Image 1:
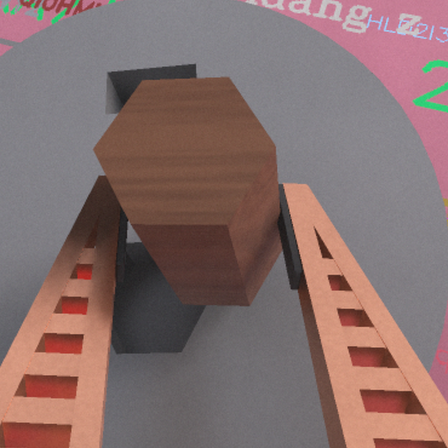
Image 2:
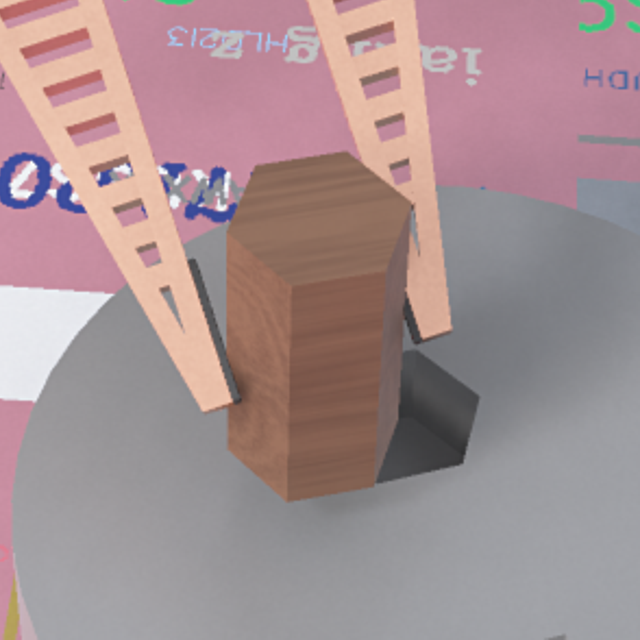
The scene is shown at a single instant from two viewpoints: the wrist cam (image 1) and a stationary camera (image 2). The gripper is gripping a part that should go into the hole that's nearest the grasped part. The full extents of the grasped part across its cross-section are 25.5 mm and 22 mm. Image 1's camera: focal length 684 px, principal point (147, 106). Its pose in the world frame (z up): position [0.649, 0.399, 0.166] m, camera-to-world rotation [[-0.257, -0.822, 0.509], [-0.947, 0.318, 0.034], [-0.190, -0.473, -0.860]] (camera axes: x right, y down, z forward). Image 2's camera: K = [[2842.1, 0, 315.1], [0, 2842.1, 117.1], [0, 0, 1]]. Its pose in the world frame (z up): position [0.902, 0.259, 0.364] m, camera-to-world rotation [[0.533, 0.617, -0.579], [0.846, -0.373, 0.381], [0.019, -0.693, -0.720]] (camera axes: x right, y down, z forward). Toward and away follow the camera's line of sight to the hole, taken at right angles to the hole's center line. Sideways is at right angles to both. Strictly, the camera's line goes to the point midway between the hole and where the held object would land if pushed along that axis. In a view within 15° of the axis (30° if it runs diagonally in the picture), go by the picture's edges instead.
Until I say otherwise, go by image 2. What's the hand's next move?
Roll the part 3° anticlockwise, as seen from its top. Shift the part 1.2 cm to the right and 1.1 cm away from the viewer. Then guide it straight in.
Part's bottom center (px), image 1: (217, 248)
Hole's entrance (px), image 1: (149, 295)
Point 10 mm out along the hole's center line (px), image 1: (139, 283)
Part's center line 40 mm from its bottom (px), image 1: (189, 168)
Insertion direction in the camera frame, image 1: [0.19, 0.47, 0.86]
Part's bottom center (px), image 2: (313, 434)
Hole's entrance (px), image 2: (396, 414)
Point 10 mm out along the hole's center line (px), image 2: (399, 373)
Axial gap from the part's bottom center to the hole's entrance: 0.9 cm
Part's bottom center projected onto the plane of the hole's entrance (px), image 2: (311, 470)
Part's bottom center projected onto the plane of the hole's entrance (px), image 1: (221, 260)
